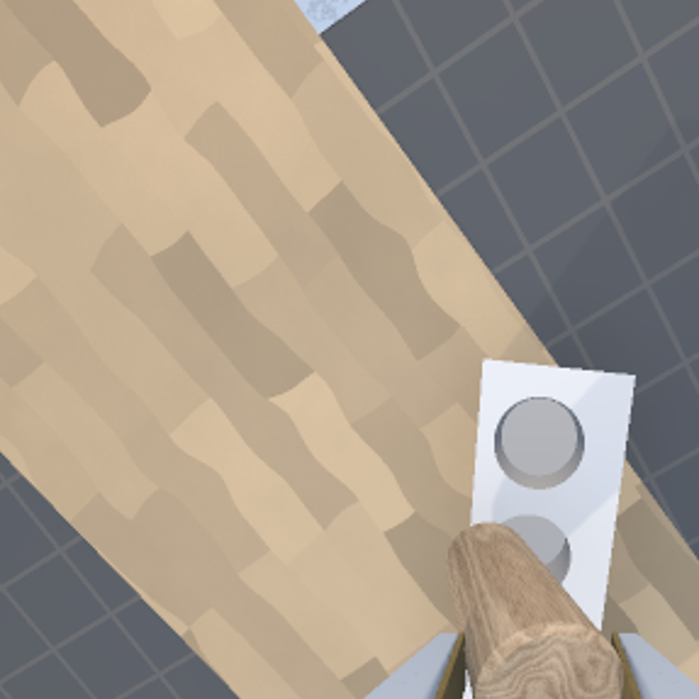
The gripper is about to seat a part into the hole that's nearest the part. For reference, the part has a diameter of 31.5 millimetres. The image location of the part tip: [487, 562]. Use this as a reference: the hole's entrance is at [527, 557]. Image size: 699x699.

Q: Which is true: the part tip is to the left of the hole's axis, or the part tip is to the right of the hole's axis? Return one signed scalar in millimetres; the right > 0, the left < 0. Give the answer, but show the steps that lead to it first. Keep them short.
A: Tip at [487, 562], hole at [527, 557]
Gap along the axis ≈ 7.2 mm
Pushed straight in, it lands at [489, 558]
Its miss has a component of 38.6 px to the left
Scale that way ≈ 2.6 px/mm
Offset = 38.6 / 2.6 = 14.8 mm
Answer: -14.8
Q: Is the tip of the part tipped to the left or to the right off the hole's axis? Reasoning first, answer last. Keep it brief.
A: Tip at [487, 562]
50 mm back along its center line: [507, 602]
If it were straight, that would be at [474, 603]
The difference has a component of 32.4 px to the right
At about 3.37 px/mm, that's 32.4 / 3.37 = 9.6 mm
Its tail end leans asin(9.6 / 50) = 11° that way, so its tip points to the left
Answer: left
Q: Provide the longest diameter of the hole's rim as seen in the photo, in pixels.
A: 87
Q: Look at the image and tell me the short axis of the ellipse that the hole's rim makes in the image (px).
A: 84
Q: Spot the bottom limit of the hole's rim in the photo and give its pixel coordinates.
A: [527, 598]
